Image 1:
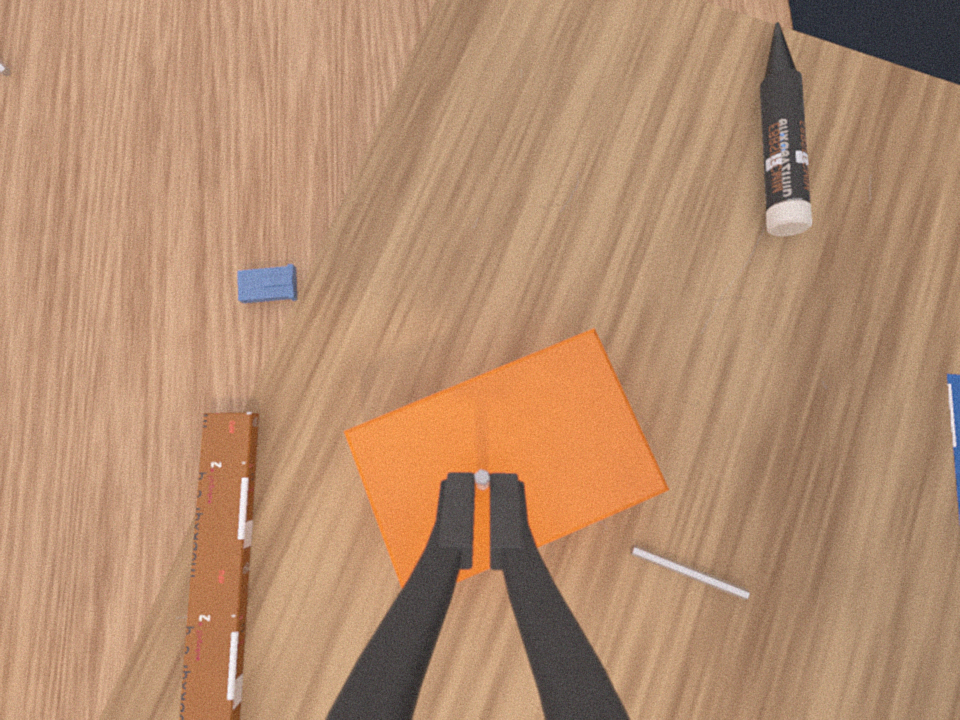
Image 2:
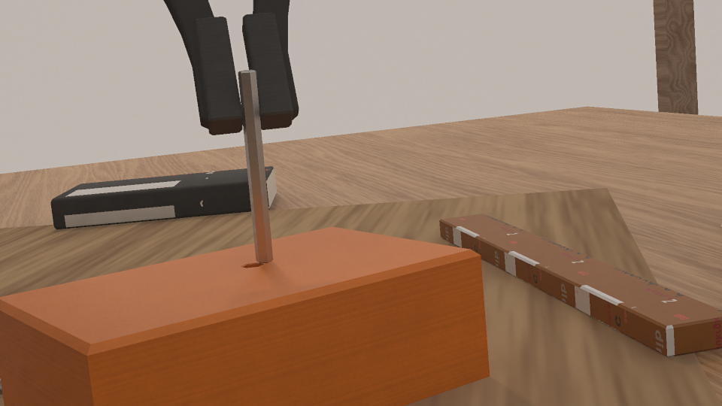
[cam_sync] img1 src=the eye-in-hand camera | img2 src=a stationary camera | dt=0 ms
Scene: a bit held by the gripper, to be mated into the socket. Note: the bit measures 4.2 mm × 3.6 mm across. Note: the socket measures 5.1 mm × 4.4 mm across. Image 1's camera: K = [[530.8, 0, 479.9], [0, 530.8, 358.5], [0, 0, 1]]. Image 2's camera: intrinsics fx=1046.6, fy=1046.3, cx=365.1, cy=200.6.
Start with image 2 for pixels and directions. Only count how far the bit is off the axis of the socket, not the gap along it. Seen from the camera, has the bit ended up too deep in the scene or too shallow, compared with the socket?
Too deep

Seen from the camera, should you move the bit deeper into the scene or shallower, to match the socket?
Shallower

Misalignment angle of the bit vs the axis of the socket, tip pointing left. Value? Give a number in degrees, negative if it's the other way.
1

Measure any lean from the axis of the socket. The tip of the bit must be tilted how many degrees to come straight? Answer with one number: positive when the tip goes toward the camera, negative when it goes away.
+6°

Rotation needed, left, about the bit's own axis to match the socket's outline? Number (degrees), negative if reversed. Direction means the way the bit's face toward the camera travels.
-10
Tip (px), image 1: (482, 484)
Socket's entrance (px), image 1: (492, 480)
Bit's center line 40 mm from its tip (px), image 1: (482, 478)
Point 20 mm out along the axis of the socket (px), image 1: (493, 484)
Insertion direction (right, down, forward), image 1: [0.00, 0.17, 0.99]
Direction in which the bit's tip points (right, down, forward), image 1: [0.01, 0.27, 0.96]
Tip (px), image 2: (264, 261)
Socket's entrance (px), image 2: (252, 265)
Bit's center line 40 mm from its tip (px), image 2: (249, 96)
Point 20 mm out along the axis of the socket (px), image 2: (243, 182)
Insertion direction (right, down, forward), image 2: [0.09, 0.98, 0.15]
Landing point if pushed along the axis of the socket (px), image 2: (264, 262)
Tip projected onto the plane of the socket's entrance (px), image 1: (482, 484)
